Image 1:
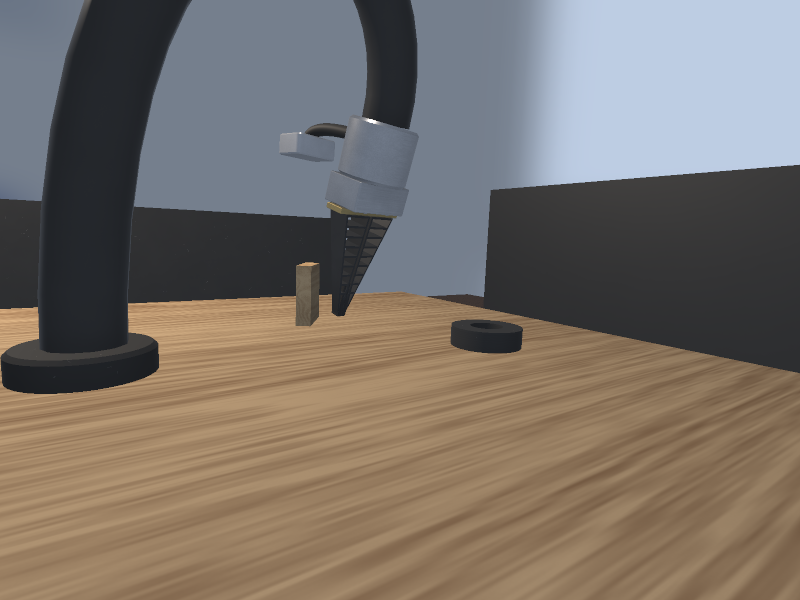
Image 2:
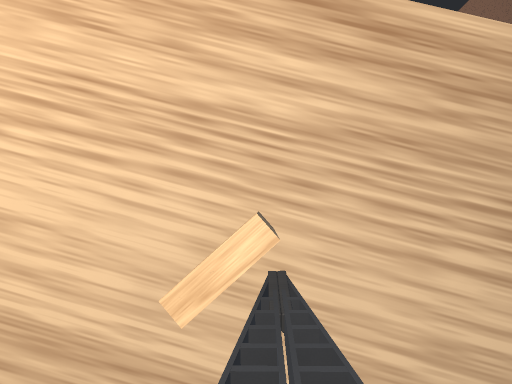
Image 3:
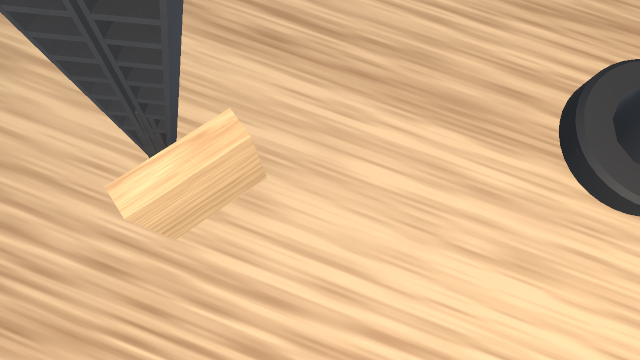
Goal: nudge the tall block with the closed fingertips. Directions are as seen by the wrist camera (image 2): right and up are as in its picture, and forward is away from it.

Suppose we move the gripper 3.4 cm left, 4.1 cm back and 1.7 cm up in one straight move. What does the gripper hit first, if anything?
The tall block
